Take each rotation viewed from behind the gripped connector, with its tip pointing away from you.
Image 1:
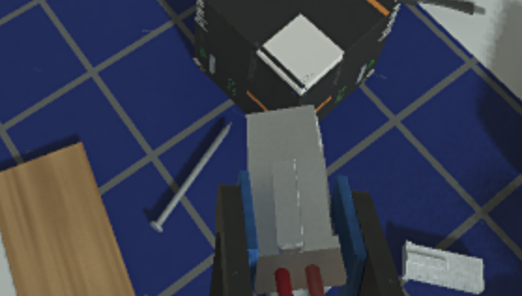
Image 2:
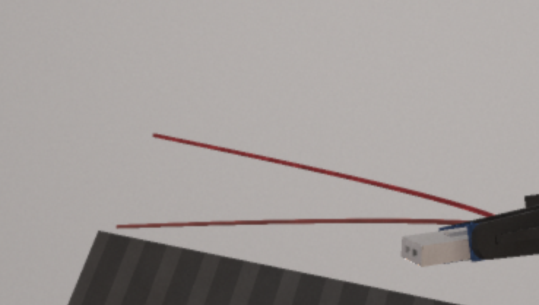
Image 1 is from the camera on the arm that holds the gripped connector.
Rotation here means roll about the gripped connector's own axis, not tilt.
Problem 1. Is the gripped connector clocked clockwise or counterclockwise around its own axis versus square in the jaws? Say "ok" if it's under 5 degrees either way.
counterclockwise
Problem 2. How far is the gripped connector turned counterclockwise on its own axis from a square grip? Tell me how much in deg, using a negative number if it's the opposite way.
17
